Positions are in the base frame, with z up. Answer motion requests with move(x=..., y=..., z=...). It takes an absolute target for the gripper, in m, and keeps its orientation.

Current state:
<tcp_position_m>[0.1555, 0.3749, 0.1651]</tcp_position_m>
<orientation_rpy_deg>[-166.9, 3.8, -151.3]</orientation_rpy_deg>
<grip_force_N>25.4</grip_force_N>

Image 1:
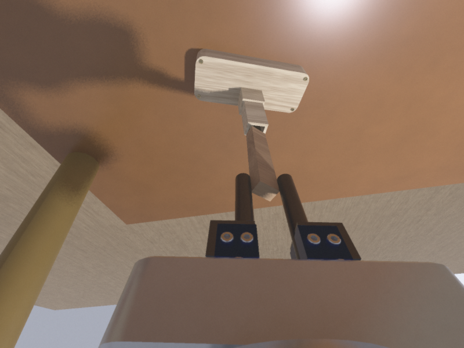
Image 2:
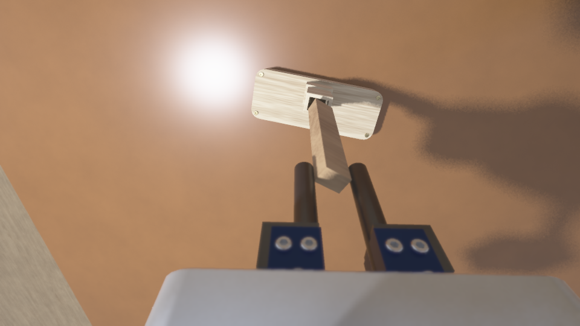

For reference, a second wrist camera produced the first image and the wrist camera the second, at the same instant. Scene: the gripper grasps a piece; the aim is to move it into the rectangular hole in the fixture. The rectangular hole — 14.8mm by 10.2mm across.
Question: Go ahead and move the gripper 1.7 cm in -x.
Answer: move(x=0.1385, y=0.3749, z=0.1651)
